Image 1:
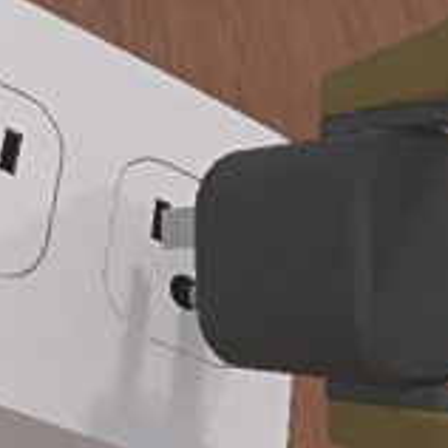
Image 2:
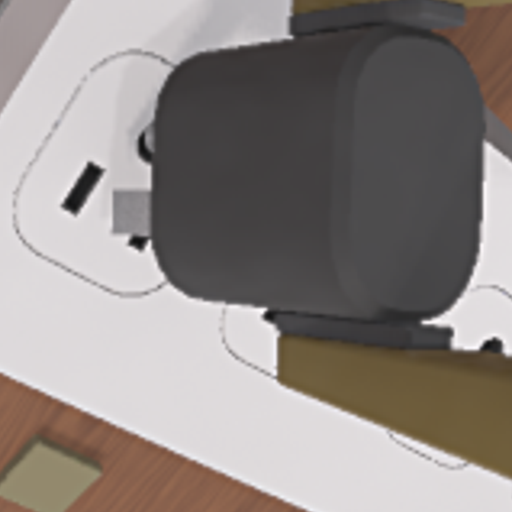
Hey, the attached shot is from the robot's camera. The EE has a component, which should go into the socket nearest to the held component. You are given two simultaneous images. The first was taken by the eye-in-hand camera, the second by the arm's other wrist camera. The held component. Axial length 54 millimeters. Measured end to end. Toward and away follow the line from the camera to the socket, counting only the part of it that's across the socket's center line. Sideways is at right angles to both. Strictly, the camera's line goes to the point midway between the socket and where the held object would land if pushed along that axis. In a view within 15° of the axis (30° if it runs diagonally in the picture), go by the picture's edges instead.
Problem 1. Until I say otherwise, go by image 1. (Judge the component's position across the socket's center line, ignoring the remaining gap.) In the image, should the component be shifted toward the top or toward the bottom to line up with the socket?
Toward the top
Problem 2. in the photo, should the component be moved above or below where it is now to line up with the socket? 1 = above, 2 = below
1
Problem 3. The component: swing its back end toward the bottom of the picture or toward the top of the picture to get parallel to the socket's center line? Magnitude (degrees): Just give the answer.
Up, 15 deg
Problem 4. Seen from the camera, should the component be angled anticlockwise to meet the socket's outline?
No
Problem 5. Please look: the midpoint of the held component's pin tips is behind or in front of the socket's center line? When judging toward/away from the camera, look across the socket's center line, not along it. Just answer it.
In front
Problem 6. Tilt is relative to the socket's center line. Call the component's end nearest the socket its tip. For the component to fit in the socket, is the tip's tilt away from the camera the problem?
Yes
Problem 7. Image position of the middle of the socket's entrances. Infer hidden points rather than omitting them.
(188, 261)
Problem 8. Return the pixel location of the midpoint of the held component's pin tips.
(199, 260)
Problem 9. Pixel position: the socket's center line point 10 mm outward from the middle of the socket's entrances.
(226, 239)
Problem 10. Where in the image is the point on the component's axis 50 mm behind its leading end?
(413, 257)
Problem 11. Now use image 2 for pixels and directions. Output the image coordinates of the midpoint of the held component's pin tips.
(154, 178)
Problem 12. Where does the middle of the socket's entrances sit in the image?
(135, 177)
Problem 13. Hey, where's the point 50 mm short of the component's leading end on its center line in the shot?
(398, 174)
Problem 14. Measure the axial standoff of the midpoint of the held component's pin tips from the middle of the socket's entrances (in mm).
3.8 mm
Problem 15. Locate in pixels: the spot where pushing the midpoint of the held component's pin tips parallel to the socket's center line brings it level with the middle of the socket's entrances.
(144, 169)
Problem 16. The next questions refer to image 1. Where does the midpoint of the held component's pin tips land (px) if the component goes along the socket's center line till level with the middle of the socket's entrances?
(185, 268)
